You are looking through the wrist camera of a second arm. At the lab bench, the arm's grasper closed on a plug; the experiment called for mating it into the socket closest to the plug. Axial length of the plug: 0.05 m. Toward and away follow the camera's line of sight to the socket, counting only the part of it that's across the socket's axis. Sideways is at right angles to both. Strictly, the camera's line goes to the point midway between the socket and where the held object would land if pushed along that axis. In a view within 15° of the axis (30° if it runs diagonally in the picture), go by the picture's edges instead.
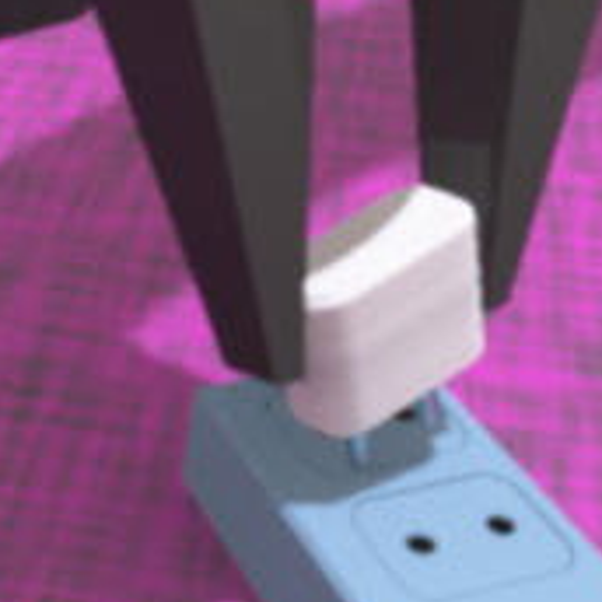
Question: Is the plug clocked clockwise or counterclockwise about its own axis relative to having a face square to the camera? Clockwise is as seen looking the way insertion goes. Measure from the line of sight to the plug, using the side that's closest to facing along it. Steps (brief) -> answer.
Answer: Across its leading end, its midline runs from [352, 470] to [436, 416]
Square to the camera, that would run from [340, 453] to [450, 433]
So it's rolled about 36° counterclockwise
=> Counterclockwise
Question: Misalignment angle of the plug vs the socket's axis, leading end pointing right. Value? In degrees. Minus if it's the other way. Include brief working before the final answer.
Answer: Leading end at [395, 443]
50 mm back along its center line: [366, 240]
If it were straight, that would be at [457, 233]
The difference has a component of 87.0 px left
At about 5.4 px/mm, that's 87.0 / 5.4 = 16.1 mm
Its tail end leans asin(16.1 / 50) = 19° that way, so its leading end points right
=> +19
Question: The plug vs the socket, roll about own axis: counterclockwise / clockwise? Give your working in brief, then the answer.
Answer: Across its leading end, its midline runs from [352, 470] to [436, 416]
Matched to the socket, that would run from [347, 466] to [442, 420]
So it's rolled about 11° counterclockwise
=> Counterclockwise
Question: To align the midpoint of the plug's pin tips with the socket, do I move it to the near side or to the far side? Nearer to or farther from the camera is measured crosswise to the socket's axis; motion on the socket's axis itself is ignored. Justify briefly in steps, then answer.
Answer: Leading end at [395, 443], socket at [365, 420]
Gap along the axis ≈ 3.2 mm
Pushed straight in, it lands at [391, 454]
Its miss has a component of 27.6 px to the near side
Scale that way ≈ 2.73 px/mm
Offset = 27.6 / 2.73 = 10.1 mm
=> Far side
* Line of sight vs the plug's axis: 51°
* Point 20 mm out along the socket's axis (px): [386, 345]
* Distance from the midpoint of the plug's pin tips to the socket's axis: 12.6 mm
